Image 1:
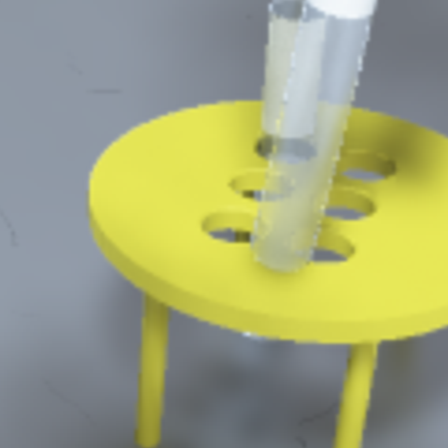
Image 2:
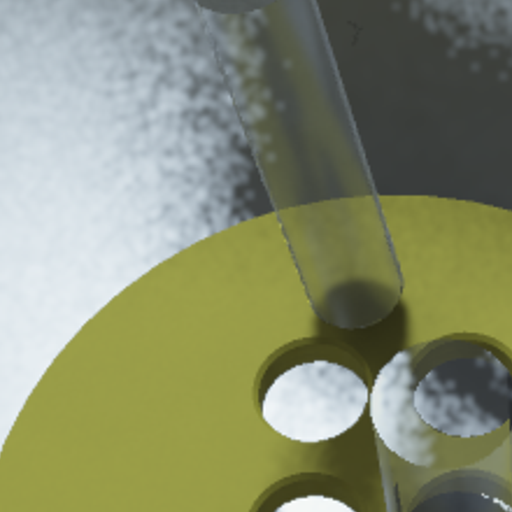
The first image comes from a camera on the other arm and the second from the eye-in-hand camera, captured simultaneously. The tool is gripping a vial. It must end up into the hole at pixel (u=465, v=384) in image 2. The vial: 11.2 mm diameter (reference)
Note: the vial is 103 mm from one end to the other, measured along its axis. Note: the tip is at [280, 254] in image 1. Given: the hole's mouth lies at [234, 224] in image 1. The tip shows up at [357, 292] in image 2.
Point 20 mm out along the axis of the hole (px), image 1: [243, 130]
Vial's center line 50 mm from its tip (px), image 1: [338, 9]
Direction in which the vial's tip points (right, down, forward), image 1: [-0.10, 0.87, 0.47]
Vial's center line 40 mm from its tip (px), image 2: [274, 55]
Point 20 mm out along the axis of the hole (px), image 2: [457, 286]
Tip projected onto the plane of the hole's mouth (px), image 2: [359, 305]
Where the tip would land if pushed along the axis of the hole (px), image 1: [278, 266]
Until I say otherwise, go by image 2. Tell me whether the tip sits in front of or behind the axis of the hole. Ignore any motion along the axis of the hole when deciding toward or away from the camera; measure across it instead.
Behind
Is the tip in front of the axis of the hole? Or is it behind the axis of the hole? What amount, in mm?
Behind, 12.1 mm
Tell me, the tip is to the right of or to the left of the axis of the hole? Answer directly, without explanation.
Left
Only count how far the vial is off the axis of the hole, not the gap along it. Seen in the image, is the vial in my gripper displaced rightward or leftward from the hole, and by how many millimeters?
Leftward, 10.9 mm
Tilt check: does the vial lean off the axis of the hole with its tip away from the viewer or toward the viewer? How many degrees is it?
Toward, 5°
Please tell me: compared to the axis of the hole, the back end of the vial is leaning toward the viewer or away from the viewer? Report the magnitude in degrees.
Away, 5°
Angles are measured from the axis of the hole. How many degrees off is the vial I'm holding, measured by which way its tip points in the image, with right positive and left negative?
7°
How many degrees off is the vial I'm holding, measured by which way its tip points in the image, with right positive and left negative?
7°
